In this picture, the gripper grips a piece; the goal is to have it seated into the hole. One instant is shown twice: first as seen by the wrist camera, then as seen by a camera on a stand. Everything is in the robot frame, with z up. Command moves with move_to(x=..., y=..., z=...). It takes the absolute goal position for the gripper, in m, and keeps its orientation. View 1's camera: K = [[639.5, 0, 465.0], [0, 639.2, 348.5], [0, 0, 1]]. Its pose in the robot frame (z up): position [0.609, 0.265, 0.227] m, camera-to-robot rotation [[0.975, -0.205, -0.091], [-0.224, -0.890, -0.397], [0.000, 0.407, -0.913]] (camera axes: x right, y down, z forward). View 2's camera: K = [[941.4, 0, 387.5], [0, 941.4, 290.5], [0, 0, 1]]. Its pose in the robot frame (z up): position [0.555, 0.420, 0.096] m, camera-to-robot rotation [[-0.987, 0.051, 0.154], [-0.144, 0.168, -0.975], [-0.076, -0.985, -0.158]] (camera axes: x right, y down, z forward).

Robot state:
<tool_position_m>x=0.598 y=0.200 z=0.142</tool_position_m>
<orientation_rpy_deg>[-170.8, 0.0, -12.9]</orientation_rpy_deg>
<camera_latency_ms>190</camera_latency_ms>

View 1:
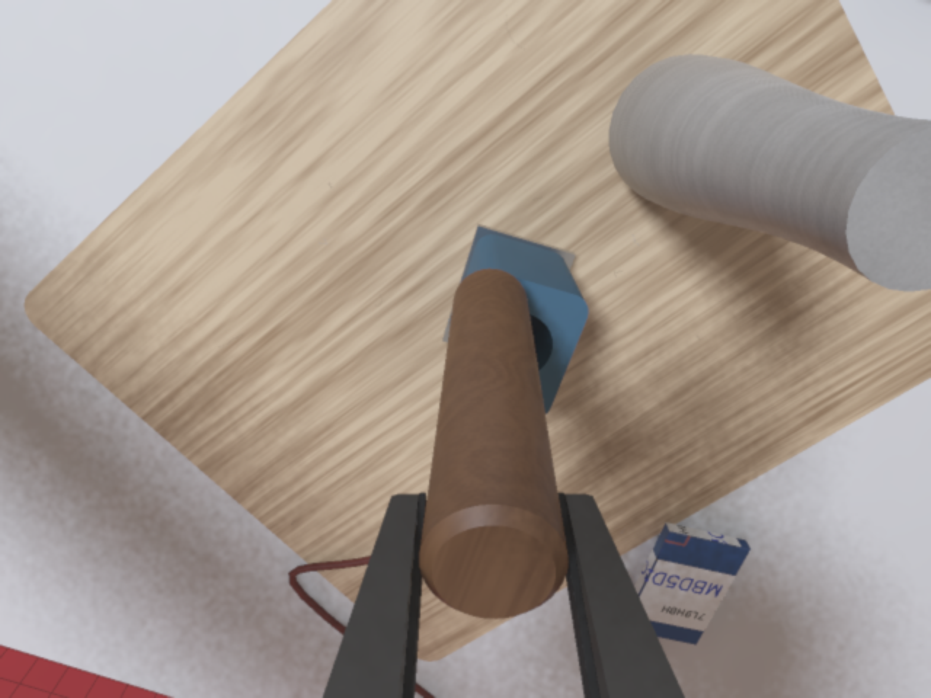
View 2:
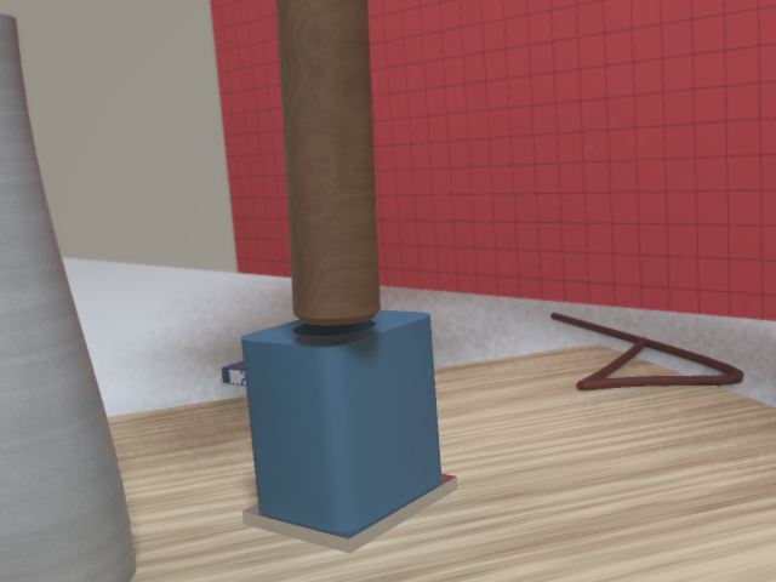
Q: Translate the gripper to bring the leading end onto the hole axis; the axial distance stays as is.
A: move_to(x=0.603, y=0.182, z=0.142)

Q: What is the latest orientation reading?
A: [-170.8, 0.0, -12.9]

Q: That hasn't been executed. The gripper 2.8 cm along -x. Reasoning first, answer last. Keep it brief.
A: Now at x=0.598 y=0.200 z=0.142
Move by x=-0.028 y=0.000 z=0.000
x: 0.598 - 0.028 = 0.570
y: 0.200 + 0.000 = 0.200
z: 0.142 + 0.000 = 0.142
Answer: move_to(x=0.570, y=0.200, z=0.142)
